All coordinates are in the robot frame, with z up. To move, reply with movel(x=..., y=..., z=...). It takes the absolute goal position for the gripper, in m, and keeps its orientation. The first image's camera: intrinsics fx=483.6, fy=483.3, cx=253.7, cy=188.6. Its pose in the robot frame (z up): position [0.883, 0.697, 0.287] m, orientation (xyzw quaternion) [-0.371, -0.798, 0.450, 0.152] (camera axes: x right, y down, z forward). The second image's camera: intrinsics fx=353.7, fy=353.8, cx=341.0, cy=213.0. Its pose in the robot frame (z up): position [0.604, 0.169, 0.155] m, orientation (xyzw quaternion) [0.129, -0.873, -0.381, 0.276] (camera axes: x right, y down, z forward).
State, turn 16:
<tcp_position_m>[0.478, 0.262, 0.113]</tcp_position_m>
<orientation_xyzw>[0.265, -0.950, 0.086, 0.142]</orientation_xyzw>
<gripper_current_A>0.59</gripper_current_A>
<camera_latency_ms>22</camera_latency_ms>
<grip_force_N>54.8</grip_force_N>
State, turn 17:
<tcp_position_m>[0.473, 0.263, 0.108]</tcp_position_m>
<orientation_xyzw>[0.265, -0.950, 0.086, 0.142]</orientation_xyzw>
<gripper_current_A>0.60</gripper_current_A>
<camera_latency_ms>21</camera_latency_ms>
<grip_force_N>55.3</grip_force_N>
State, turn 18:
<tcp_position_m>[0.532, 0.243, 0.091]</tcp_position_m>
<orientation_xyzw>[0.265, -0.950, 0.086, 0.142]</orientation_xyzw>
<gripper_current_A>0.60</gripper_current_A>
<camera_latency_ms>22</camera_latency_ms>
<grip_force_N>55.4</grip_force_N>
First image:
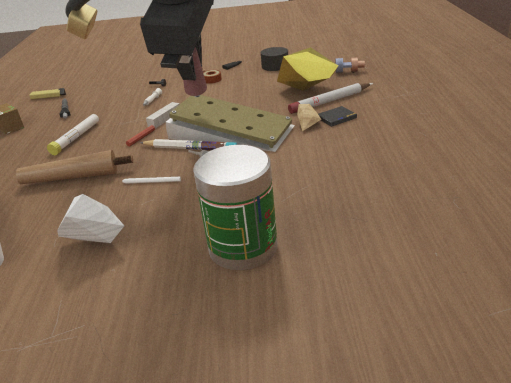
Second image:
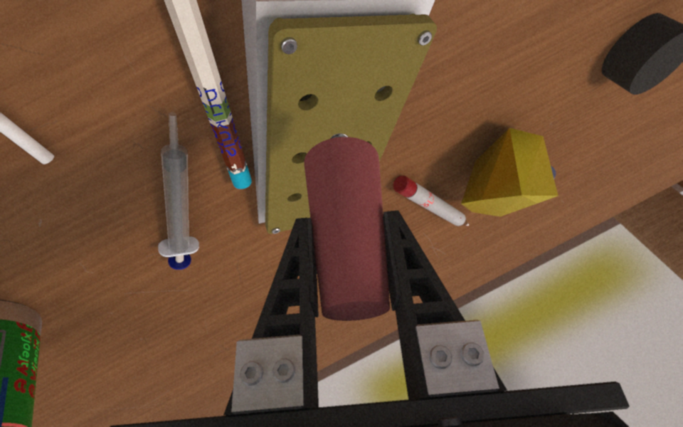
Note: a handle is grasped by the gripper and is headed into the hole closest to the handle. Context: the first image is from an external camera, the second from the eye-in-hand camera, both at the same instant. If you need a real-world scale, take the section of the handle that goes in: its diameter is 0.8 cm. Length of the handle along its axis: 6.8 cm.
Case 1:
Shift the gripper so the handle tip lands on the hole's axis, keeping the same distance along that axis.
movel(x=0.536, y=0.246, z=0.091)

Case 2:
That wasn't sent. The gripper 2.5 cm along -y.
movel(x=0.532, y=0.218, z=0.091)

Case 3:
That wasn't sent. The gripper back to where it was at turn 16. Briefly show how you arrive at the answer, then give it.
Now at [0.532, 0.243, 0.091]
Move by [-0.054, 0.019, 0.022]
x: 0.532 - 0.054 = 0.478
y: 0.243 + 0.019 = 0.262
z: 0.091 + 0.022 = 0.113
Answer: movel(x=0.478, y=0.262, z=0.113)
